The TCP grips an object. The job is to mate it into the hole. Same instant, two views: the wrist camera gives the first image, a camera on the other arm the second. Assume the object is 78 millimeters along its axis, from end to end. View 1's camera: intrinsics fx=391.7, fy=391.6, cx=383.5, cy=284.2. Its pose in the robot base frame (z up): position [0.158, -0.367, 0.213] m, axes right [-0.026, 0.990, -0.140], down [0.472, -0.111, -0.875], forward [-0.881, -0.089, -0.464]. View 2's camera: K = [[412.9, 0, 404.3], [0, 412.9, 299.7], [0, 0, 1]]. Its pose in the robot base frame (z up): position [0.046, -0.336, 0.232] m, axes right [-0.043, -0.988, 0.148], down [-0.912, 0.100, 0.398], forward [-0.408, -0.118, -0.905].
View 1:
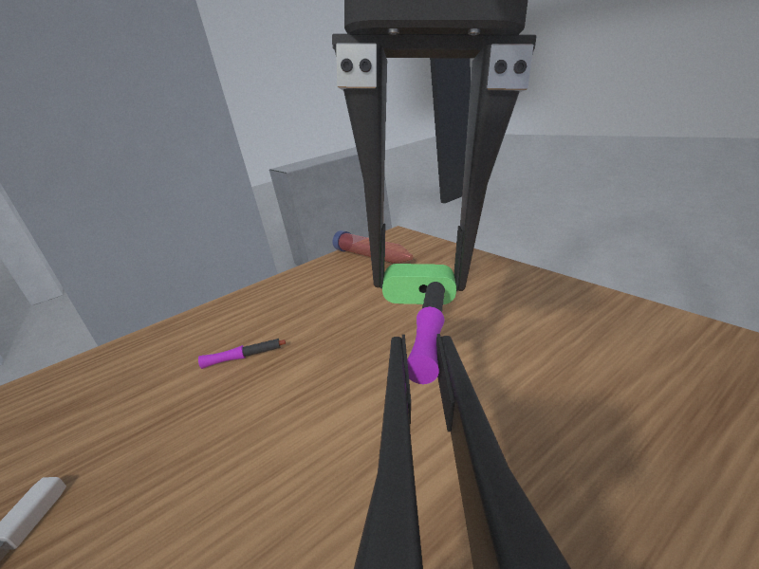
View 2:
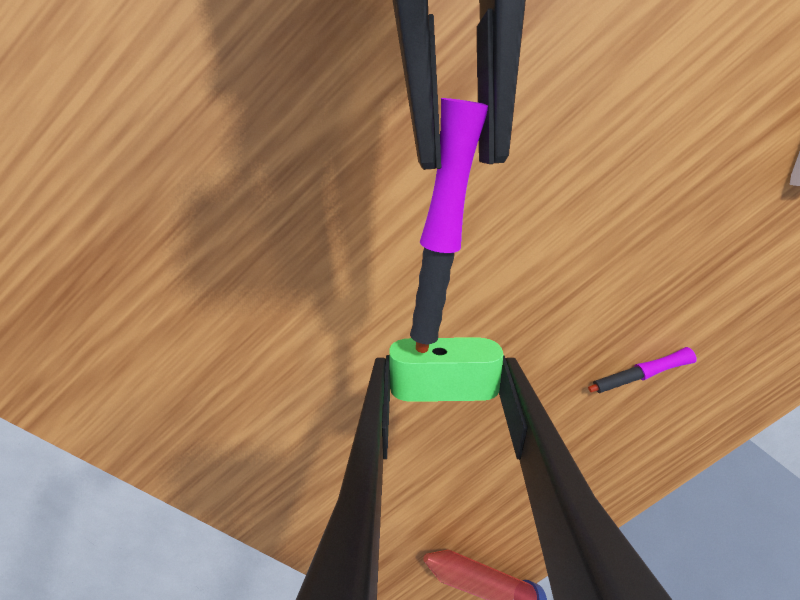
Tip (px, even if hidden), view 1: (436, 286)
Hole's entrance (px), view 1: (423, 288)
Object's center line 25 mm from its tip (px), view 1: (432, 306)
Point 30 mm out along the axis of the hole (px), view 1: (424, 318)
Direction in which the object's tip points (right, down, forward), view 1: [0.19, -0.38, 0.90]
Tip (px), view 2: (421, 349)
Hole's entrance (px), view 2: (439, 351)
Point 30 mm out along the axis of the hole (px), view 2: (442, 272)
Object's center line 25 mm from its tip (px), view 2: (433, 285)
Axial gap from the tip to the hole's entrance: 3 mm
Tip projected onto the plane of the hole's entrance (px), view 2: (421, 357)
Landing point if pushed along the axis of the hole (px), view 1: (436, 283)
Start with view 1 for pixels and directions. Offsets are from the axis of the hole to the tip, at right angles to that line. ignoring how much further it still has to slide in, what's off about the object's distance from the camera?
it's too close
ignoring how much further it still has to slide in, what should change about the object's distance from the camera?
make it farther
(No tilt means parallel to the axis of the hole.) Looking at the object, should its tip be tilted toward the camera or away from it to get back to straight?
toward
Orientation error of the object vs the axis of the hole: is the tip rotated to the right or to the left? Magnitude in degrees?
6° right
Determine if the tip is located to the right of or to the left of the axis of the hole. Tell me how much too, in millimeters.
7 mm right
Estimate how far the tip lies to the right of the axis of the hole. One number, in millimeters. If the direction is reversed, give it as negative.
7
